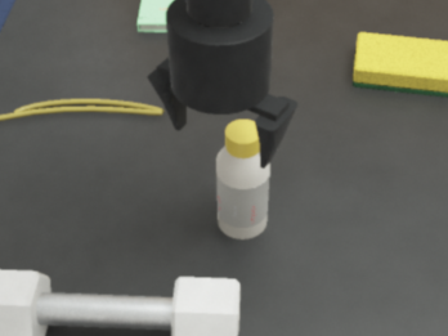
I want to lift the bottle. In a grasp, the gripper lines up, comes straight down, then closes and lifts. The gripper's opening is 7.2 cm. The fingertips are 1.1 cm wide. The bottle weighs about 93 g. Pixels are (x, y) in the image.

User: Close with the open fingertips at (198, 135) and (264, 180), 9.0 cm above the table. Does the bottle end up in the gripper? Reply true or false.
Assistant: false
